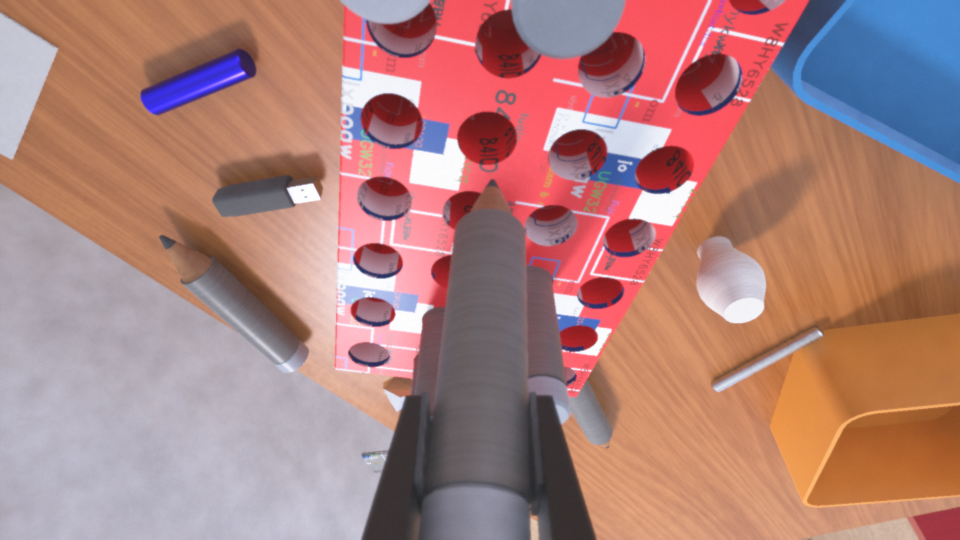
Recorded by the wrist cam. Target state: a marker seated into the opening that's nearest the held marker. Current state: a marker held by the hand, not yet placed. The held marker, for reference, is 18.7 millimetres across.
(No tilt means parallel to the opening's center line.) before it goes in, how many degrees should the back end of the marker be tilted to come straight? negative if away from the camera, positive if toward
+3°
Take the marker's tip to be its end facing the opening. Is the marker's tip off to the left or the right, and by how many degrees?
The right, 3°
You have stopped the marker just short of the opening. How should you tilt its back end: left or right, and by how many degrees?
Right, 3°
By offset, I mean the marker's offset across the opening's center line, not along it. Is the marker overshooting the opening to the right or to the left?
right
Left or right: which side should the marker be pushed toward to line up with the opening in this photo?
left
